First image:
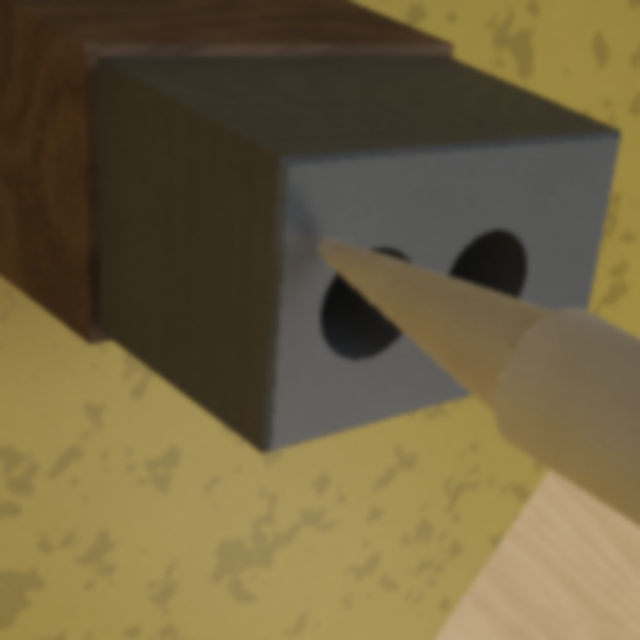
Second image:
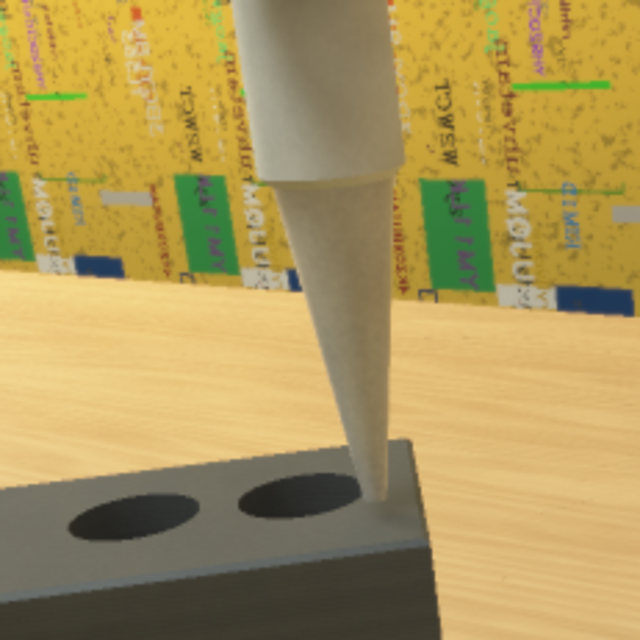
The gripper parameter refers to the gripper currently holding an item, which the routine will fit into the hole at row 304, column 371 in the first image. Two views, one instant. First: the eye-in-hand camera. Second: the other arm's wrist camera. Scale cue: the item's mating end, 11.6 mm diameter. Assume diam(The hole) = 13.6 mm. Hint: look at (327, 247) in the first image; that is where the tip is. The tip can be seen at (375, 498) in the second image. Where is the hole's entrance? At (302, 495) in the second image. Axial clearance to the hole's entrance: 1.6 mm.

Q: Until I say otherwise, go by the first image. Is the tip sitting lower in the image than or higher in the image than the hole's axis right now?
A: higher
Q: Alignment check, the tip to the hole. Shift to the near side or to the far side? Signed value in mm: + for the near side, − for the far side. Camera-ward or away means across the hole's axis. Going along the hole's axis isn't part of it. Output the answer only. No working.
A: -11.1
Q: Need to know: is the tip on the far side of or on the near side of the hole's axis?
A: near side
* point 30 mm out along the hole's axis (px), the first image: (559, 419)
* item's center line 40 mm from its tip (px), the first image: (606, 411)
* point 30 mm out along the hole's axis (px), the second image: (259, 212)
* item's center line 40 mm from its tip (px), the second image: (321, 93)
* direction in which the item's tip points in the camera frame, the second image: [0.08, 0.94, 0.34]
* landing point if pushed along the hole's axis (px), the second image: (377, 513)
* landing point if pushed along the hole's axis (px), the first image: (318, 241)
